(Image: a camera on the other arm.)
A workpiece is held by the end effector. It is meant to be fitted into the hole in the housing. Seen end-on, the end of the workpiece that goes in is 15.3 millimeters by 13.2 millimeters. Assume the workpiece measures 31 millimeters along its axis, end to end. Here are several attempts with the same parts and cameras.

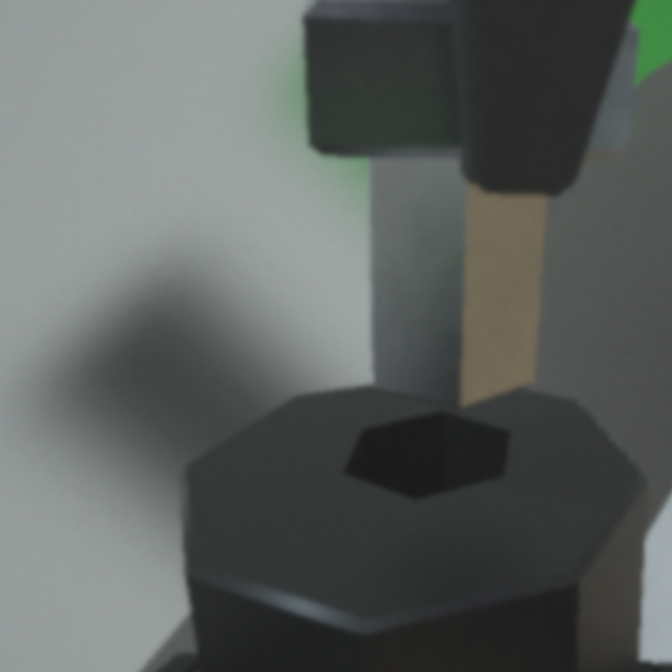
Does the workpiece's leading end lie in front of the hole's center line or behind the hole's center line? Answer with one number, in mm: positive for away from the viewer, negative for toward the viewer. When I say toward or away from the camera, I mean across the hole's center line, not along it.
-6.1

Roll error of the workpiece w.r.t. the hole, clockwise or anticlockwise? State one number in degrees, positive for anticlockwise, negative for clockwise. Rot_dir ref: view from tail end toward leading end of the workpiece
13.2

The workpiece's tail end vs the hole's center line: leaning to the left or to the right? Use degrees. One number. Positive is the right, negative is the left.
3.0

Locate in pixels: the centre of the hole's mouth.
(430, 451)

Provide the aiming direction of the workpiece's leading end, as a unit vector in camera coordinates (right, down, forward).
[-0.07, 0.90, 0.42]

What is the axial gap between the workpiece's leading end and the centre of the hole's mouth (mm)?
11.5 mm

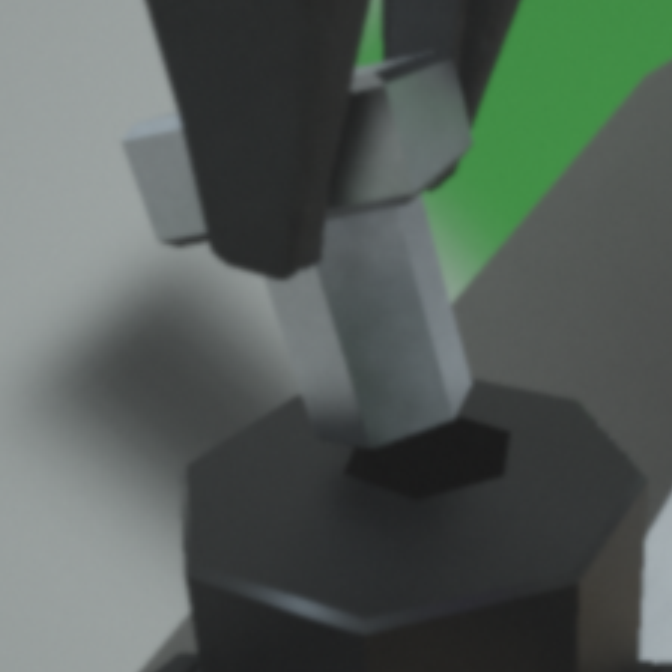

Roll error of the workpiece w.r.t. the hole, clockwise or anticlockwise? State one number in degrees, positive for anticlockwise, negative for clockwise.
-5.6

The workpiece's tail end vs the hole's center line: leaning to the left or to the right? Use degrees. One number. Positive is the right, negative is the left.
-11.9

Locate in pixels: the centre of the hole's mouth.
(430, 451)

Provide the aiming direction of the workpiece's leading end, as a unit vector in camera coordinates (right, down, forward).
[0.21, 0.92, 0.32]

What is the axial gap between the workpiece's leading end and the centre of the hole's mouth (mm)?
4.1 mm

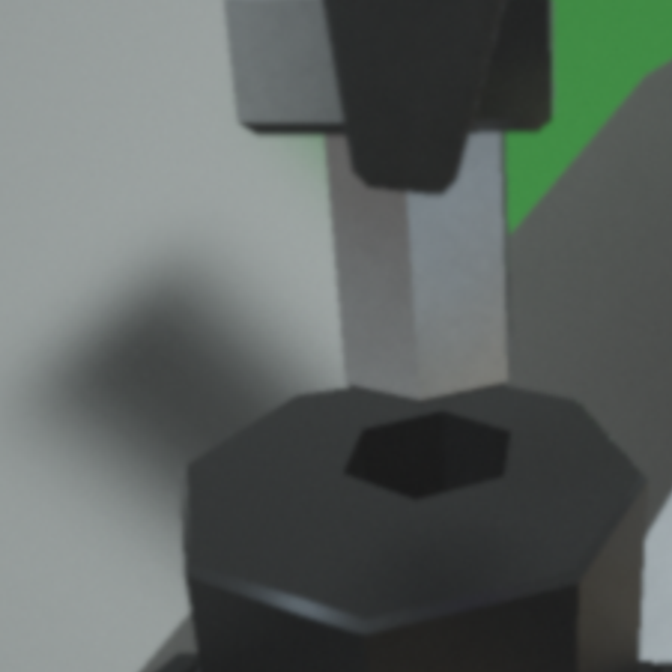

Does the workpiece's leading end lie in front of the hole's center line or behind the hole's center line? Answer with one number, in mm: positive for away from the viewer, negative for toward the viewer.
-6.6

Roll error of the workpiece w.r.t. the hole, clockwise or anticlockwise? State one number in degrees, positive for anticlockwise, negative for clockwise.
1.2

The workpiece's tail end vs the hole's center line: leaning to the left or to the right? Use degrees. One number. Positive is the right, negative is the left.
-0.6

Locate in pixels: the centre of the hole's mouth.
(430, 451)

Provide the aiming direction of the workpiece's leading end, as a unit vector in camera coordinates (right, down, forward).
[0.01, 0.95, 0.30]

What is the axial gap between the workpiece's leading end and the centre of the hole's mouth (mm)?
11.5 mm

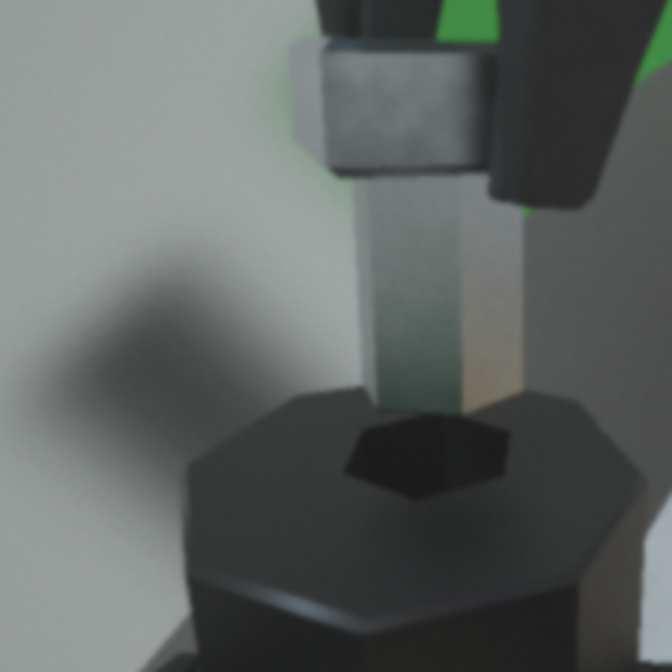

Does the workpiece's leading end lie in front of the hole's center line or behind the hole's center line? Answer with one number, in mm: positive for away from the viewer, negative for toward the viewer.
-1.1

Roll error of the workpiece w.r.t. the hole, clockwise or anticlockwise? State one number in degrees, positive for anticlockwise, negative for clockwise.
22.2

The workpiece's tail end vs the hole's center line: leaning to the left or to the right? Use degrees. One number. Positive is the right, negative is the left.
1.1

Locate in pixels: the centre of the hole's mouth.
(430, 451)

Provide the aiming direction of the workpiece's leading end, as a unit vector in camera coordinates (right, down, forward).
[-0.02, 0.96, 0.28]

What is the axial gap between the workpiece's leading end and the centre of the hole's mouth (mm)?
7.0 mm

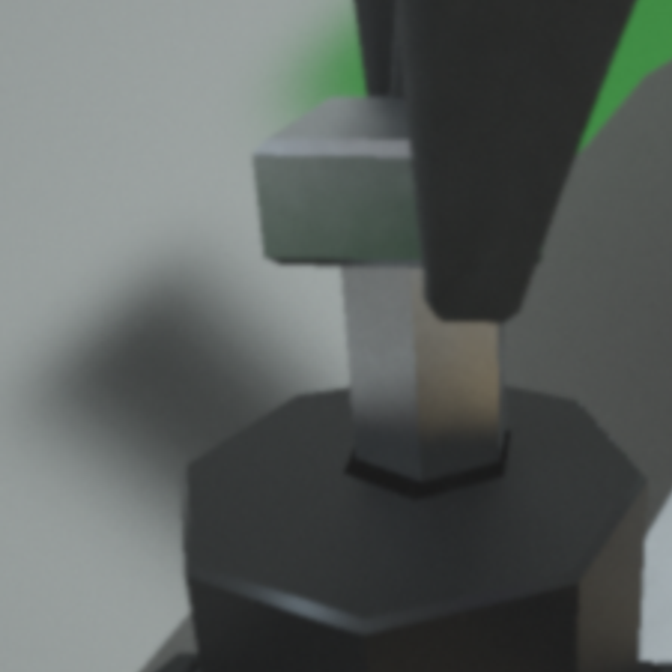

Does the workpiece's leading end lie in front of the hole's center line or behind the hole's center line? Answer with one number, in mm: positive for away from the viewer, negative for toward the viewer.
0.1

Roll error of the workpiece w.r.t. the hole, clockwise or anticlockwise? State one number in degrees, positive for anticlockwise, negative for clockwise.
0.0

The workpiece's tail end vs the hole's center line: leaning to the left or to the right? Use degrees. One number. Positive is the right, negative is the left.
0.0

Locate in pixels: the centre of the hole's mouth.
(430, 451)

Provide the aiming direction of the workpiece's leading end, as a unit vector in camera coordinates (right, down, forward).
[-0.01, 0.92, 0.38]

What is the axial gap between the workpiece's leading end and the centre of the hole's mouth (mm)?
0.8 mm

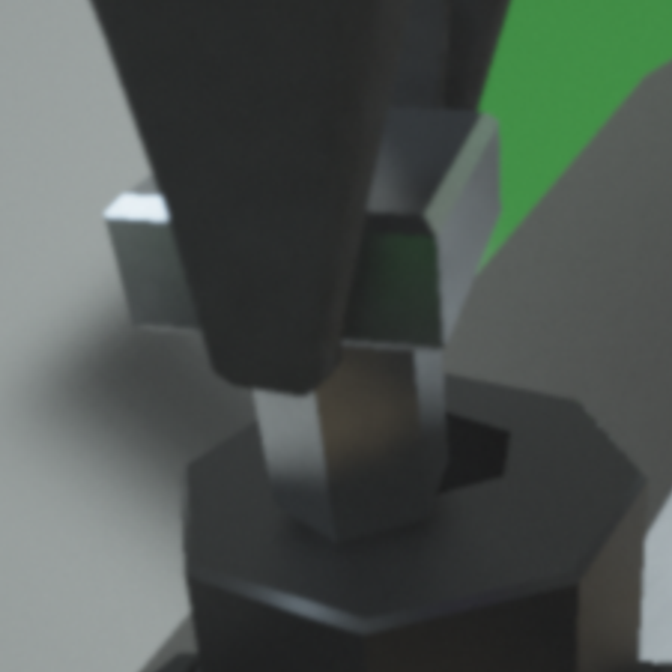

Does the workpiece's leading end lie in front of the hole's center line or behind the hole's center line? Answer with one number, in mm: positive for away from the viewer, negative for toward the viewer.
-7.2

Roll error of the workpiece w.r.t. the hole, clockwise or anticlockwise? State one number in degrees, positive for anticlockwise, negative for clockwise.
-5.6

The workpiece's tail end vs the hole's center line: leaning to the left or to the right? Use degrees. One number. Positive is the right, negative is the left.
-1.5

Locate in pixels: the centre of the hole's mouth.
(430, 451)

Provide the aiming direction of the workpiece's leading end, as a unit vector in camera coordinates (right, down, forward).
[-0.02, 0.85, 0.52]

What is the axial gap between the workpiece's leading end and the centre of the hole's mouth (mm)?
1.3 mm

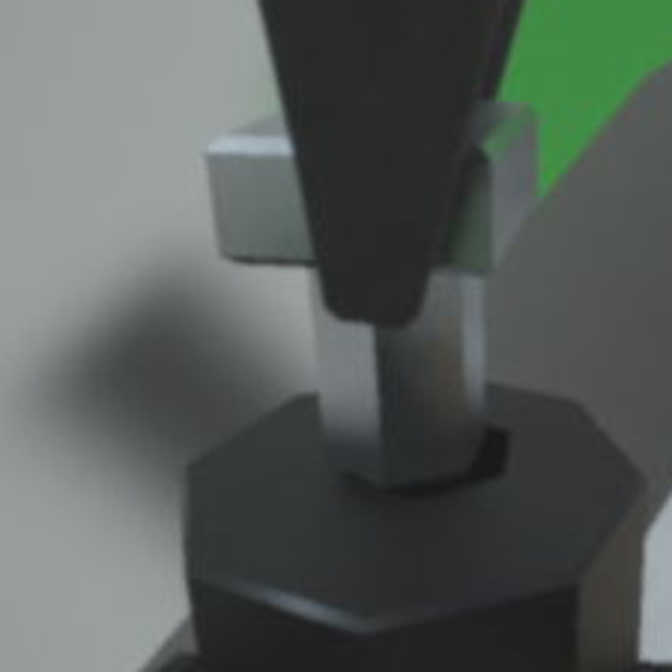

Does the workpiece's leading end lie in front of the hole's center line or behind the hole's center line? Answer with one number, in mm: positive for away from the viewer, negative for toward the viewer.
-1.2

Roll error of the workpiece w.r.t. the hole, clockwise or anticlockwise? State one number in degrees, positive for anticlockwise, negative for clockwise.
-6.2

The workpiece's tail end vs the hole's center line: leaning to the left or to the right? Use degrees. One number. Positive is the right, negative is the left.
0.0

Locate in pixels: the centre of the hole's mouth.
(430, 451)

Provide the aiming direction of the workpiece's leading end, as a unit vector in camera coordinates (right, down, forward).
[-0.01, 0.92, 0.38]

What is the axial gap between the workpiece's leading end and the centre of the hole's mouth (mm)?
1.1 mm

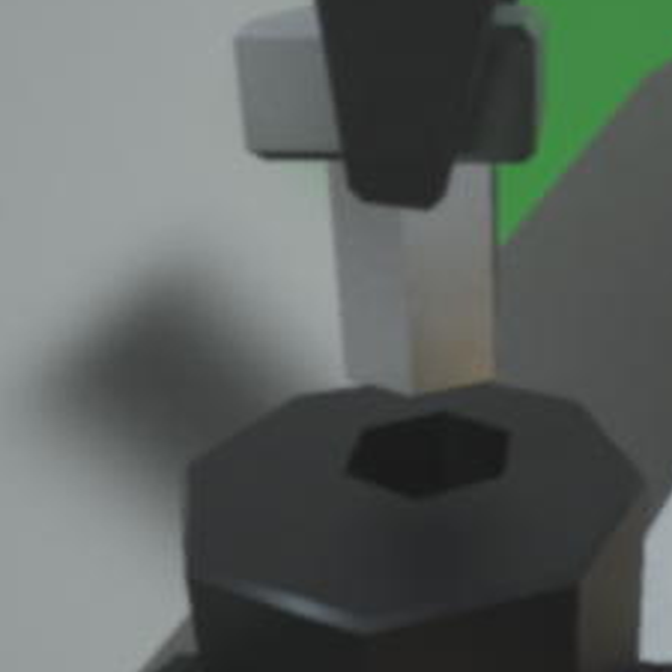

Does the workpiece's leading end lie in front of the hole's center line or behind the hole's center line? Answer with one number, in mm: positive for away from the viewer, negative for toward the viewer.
0.0

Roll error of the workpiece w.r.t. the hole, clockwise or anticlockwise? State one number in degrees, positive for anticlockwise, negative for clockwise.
0.0

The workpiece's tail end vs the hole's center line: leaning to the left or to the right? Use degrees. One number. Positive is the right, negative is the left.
0.0

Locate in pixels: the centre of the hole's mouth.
(430, 451)

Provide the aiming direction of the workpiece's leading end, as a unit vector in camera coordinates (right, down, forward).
[-0.01, 0.92, 0.38]

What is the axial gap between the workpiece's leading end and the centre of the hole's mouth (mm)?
9.2 mm
